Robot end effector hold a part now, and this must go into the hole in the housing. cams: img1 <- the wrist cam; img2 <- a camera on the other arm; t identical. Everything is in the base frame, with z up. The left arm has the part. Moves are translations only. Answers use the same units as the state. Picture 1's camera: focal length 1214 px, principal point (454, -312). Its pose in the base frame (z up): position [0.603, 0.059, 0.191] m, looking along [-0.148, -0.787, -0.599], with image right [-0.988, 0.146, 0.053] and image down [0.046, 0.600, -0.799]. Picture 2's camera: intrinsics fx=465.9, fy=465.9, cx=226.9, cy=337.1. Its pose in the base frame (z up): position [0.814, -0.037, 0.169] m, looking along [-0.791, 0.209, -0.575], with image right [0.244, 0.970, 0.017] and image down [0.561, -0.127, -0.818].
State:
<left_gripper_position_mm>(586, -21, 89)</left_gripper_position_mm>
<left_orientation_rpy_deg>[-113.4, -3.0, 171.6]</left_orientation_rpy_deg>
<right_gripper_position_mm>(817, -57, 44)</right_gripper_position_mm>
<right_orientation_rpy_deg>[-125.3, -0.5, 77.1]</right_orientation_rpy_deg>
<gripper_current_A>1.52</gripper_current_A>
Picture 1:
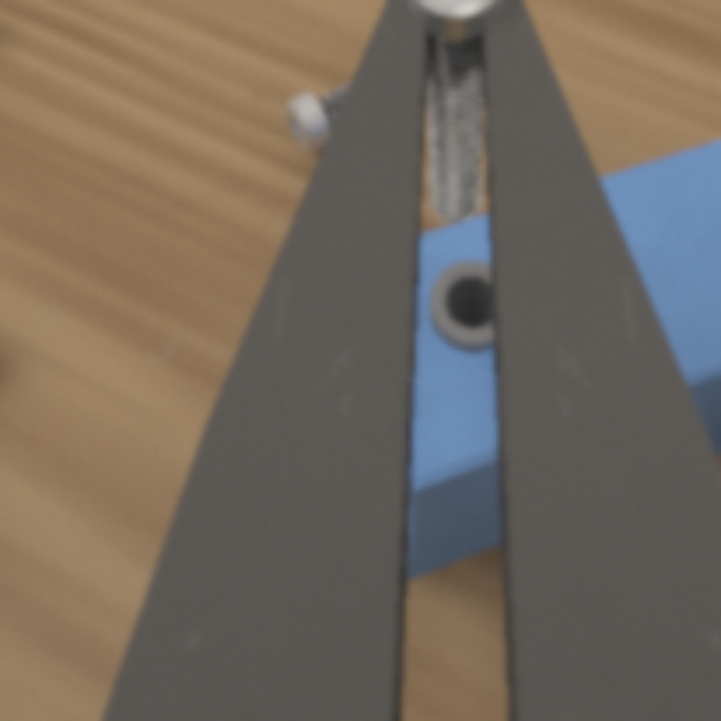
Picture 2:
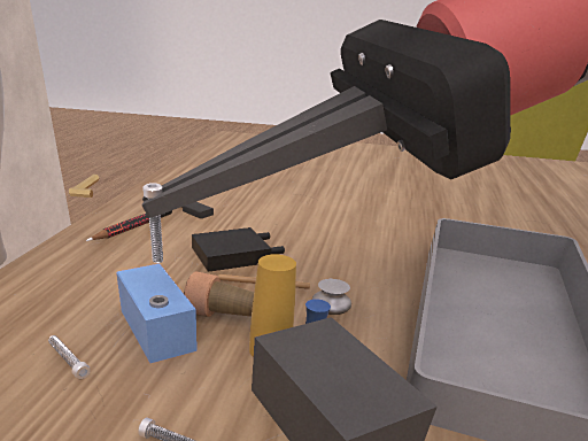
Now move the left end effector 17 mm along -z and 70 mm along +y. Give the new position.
(586, 49, 72)
